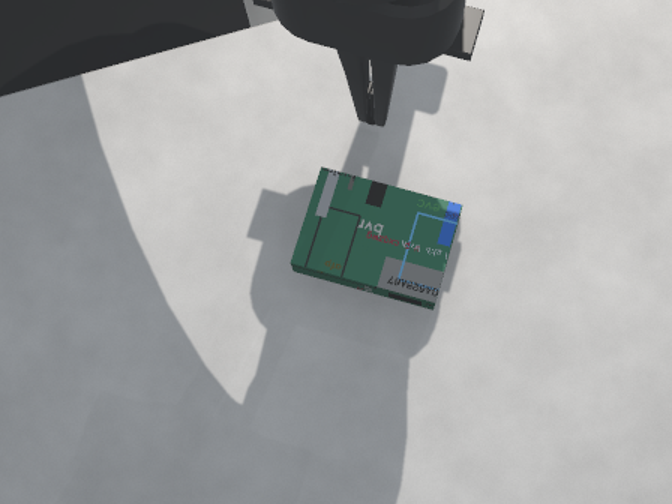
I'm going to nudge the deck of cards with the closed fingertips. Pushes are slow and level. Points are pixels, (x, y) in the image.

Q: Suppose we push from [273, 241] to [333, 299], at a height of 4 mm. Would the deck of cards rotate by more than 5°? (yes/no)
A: yes
